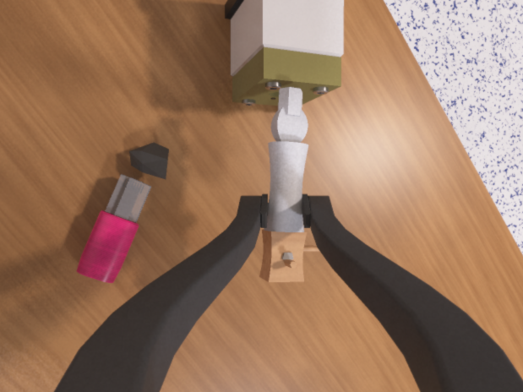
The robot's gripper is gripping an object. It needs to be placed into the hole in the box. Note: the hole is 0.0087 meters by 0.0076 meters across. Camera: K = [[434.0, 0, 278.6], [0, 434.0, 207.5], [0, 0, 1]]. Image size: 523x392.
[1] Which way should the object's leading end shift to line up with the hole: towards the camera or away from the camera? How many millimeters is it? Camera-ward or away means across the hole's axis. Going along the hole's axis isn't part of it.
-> 23 mm away
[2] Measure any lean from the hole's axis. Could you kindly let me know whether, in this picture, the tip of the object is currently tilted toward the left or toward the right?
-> The tip is tilted toward the right.
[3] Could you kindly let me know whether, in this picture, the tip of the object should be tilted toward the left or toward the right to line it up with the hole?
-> The tip should be tilted toward the left.
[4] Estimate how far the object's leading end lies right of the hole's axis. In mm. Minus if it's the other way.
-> 4
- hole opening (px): (279, 94)
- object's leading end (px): (291, 90)
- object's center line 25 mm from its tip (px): (287, 164)
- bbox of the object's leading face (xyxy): [280, 87, 301, 93]
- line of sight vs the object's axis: 75 deg
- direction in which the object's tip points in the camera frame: [0.05, -1.00, -0.01]
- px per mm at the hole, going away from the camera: 0.6
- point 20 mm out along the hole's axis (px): (279, 146)
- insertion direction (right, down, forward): [0.00, -1.00, -0.03]
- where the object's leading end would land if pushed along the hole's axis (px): (291, 79)
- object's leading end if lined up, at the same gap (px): (279, 104)
